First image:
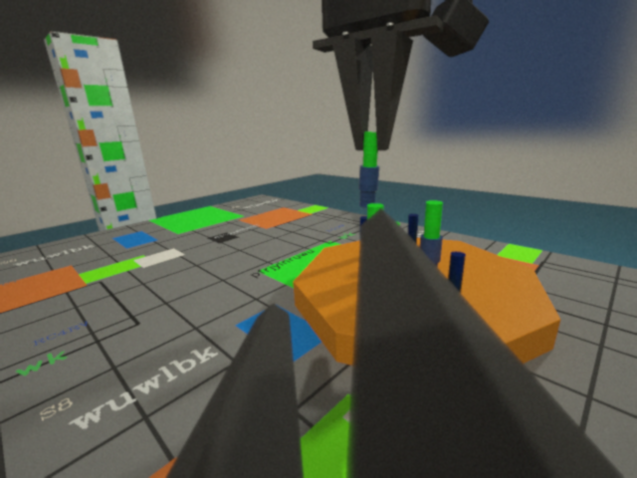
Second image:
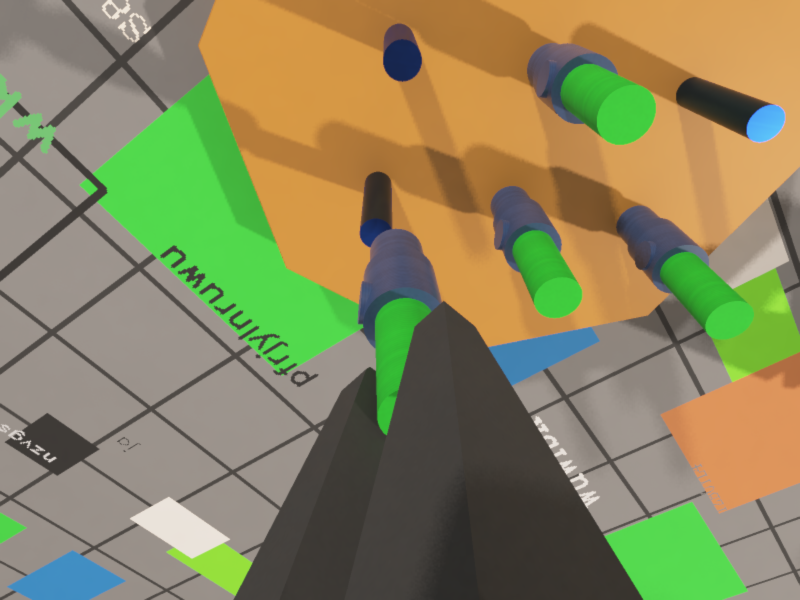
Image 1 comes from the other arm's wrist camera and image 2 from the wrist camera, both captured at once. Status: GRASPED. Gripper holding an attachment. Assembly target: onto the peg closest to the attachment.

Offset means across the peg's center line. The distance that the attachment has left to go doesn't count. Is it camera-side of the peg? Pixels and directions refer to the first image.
Yes.
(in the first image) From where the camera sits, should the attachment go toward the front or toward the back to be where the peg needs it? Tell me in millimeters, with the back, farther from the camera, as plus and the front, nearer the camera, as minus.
+5.0 mm
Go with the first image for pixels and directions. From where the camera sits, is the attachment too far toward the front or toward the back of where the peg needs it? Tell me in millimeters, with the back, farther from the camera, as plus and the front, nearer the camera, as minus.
-5.0 mm
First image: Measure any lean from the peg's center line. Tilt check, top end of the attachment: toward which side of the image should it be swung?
Left
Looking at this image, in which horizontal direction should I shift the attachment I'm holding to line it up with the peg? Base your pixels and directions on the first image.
To the left.
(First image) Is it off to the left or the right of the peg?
right
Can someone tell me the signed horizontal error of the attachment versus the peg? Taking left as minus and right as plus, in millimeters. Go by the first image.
+1.9 mm
